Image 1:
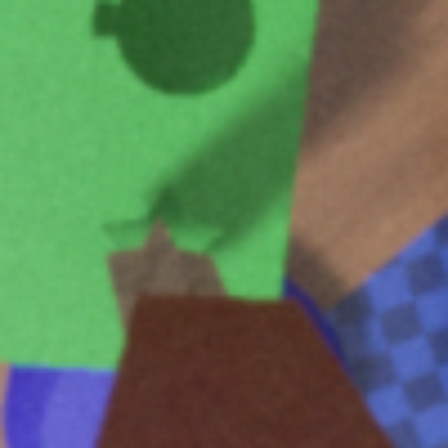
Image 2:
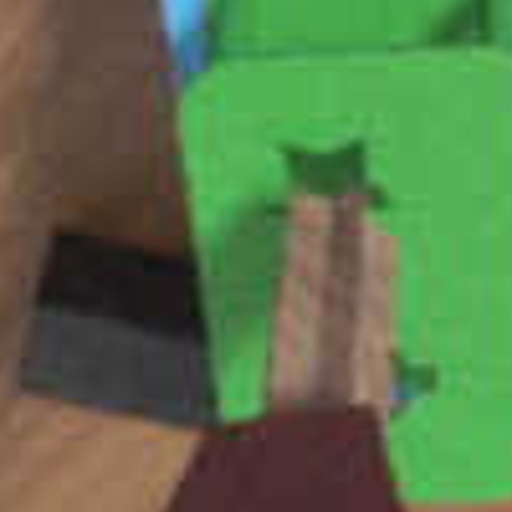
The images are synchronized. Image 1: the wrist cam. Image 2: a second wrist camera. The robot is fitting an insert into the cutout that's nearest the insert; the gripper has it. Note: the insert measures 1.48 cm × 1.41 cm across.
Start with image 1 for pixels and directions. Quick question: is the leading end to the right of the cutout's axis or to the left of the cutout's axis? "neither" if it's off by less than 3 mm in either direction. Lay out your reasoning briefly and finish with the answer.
Leading end at (157, 271), cutout at (162, 248)
Gap along the axis ≈ 9.9 mm
Pushed straight in, it lands at (150, 250)
Its miss has a component of 12.3 px to the left
Scale that way ≈ 6.97 px/mm
Offset = 12.3 / 6.97 = 1.8 mm
=> neither
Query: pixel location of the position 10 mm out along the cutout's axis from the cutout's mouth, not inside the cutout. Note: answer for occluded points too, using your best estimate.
(170, 268)
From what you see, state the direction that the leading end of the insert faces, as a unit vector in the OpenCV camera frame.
[-0.11, -0.29, 0.95]
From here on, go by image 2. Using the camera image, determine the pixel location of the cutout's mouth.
(326, 189)
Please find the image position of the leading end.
(335, 229)
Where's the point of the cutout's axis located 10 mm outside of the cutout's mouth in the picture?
(322, 233)
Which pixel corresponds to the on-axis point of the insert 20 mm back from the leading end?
(327, 326)
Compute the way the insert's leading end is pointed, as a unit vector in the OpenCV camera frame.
[0.06, -0.62, 0.78]
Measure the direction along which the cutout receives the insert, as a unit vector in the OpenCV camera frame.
[0.06, -0.62, 0.78]
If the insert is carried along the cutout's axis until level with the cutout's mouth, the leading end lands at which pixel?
(339, 185)
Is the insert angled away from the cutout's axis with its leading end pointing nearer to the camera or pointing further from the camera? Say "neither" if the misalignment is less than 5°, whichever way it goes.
neither
